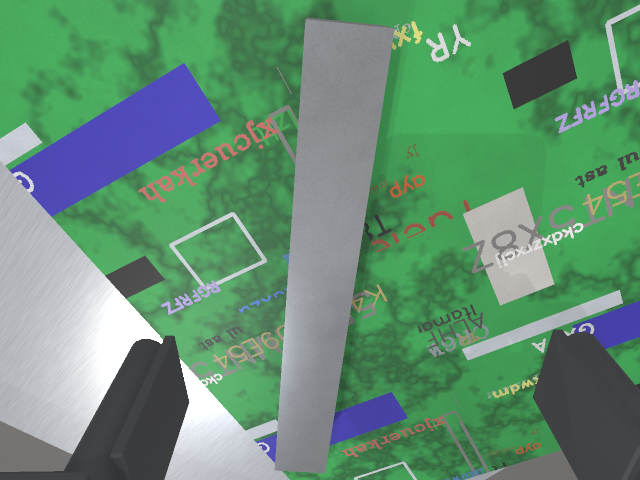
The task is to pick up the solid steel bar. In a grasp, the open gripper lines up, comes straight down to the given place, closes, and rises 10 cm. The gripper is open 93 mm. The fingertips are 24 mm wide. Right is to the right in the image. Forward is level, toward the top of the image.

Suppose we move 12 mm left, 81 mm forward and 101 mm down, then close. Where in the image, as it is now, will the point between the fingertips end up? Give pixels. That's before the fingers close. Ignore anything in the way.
(316, 9)

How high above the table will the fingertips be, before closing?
5 mm

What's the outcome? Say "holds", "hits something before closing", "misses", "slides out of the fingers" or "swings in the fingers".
swings in the fingers

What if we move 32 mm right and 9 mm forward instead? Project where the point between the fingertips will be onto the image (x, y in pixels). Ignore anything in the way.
(493, 339)

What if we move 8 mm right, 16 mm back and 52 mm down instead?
(367, 298)
